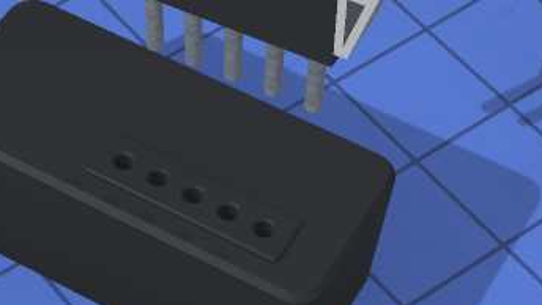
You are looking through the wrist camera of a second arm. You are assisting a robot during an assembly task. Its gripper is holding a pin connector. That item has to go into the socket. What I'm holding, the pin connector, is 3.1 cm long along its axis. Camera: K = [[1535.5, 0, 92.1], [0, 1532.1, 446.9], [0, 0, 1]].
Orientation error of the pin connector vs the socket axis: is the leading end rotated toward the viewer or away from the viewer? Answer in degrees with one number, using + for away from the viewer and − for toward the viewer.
0

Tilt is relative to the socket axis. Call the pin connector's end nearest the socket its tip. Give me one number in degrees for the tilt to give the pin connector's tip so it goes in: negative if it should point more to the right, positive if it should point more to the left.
+4°

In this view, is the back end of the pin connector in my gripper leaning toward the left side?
Yes

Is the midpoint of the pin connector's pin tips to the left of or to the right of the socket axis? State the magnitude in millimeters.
right, 5 mm

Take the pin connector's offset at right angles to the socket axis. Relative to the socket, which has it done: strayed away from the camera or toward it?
away

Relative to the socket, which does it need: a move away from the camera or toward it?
toward
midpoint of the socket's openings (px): (193, 194)
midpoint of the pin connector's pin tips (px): (232, 75)
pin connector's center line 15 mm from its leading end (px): (234, 13)
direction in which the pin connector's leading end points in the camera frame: [0.06, 0.49, 0.87]
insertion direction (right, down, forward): [-0.01, 0.48, 0.88]
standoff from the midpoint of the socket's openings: 33 mm
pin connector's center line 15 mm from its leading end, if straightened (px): (240, 14)
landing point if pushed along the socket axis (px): (218, 189)
